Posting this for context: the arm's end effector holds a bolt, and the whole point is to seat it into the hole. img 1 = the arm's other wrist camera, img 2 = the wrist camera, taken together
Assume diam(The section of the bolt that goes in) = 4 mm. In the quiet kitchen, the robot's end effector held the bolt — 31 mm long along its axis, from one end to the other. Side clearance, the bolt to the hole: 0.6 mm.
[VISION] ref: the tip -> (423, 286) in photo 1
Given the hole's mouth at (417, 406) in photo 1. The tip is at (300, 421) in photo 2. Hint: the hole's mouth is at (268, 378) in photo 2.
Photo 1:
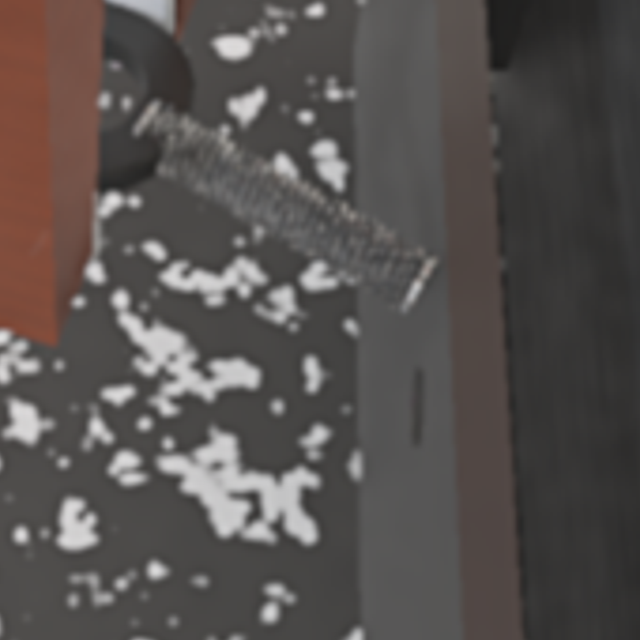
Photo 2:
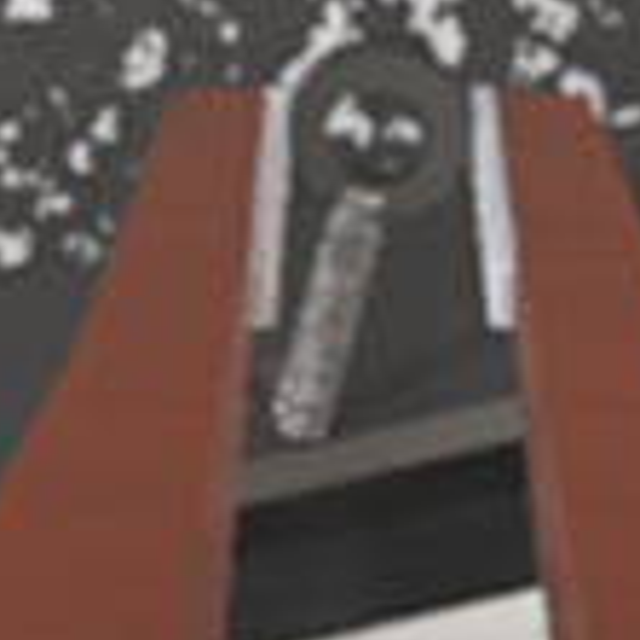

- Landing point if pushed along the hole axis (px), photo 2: (304, 433)
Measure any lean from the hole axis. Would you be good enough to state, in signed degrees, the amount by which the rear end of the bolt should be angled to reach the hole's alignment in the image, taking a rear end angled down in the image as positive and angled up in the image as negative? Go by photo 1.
+28.2°
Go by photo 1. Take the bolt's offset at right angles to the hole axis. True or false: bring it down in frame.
True
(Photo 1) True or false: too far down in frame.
False
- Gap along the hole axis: 0.0010 m
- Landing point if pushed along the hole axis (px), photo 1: (440, 286)
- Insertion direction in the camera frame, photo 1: [1.00, 0.04, -0.06]
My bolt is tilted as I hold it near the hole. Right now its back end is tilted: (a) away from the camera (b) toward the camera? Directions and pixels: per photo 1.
a
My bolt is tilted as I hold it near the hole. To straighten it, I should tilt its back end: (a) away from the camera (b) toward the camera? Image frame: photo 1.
b
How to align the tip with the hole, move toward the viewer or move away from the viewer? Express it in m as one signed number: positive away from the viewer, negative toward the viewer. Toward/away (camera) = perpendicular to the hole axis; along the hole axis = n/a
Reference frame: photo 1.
0.0071
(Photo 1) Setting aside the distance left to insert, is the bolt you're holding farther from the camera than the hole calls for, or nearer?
Nearer
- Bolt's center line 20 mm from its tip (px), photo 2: (366, 181)
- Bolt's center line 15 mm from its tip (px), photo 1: (209, 164)
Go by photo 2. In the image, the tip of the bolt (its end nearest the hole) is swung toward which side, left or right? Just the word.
left
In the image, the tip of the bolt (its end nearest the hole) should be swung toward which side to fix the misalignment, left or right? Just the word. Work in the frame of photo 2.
right
